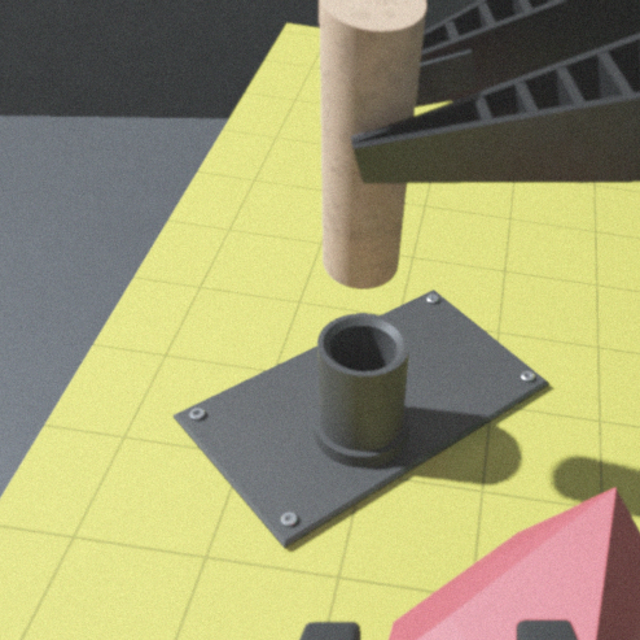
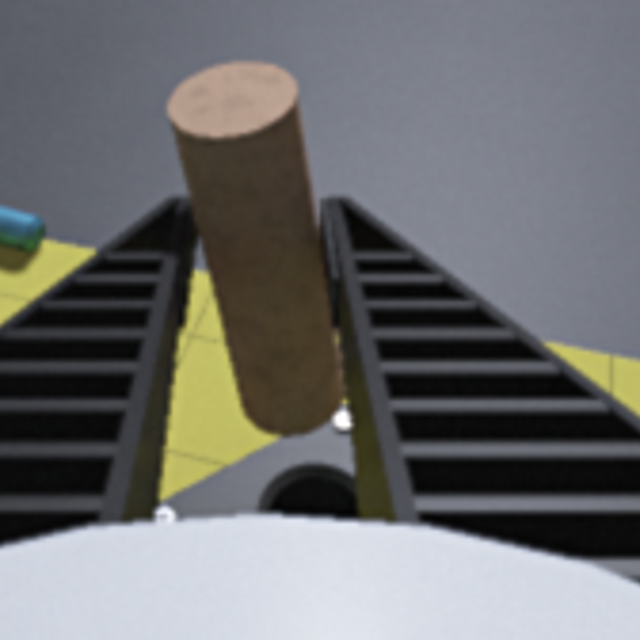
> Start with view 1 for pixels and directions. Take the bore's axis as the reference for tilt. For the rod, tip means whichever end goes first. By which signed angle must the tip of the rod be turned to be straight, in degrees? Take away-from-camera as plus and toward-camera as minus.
-8.8°
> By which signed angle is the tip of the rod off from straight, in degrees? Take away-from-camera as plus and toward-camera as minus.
+8.8°
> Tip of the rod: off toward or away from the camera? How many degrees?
Away, 8.8°
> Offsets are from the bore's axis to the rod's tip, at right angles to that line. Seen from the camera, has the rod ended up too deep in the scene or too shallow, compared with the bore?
Too shallow
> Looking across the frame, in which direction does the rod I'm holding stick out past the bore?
To the left.
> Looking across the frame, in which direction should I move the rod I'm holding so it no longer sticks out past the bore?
To the right.
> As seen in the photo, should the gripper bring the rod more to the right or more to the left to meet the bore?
It should bring it more to the right.
